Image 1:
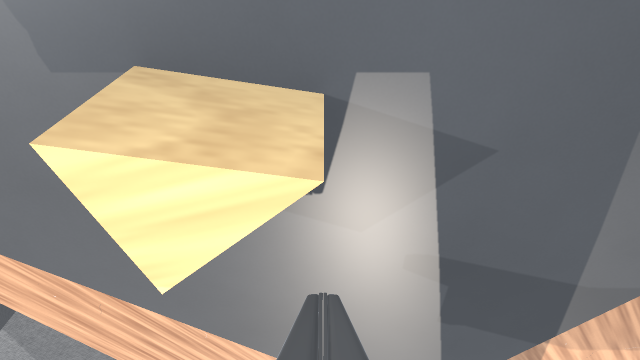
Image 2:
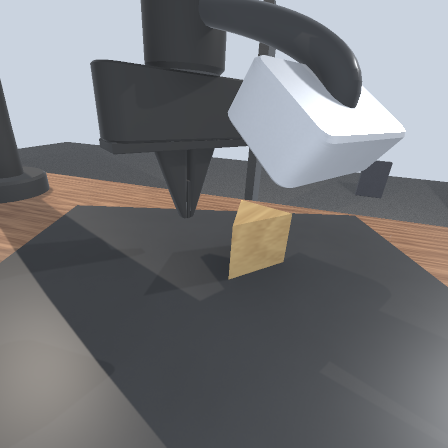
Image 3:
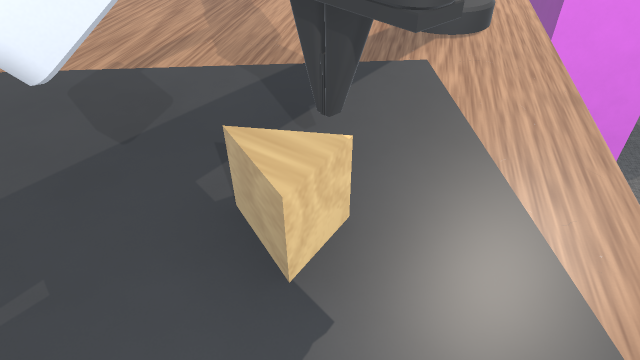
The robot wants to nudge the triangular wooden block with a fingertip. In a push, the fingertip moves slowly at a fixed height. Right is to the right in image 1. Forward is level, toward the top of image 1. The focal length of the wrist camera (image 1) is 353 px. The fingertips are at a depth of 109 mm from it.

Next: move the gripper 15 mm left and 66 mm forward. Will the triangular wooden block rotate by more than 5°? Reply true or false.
true
